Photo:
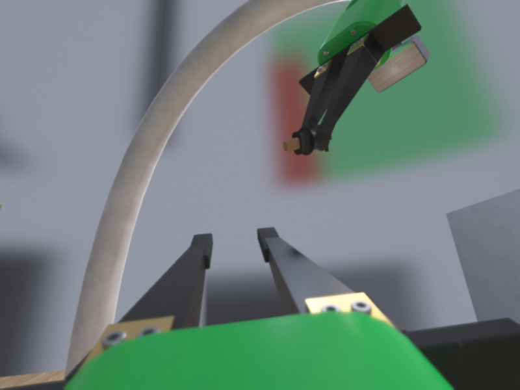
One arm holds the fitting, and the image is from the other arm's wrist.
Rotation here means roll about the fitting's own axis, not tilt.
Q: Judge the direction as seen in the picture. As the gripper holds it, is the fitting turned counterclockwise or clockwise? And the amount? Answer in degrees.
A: 13° clockwise

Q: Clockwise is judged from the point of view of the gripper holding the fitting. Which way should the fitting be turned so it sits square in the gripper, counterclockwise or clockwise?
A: clockwise
